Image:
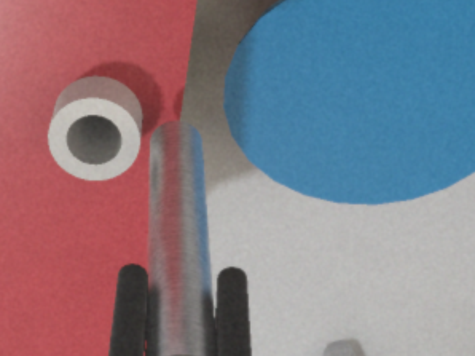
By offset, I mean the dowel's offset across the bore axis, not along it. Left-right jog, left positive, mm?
14 mm
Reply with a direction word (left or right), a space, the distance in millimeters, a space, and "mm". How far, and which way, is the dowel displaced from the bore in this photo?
right 14 mm
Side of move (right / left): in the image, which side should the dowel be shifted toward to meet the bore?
Left
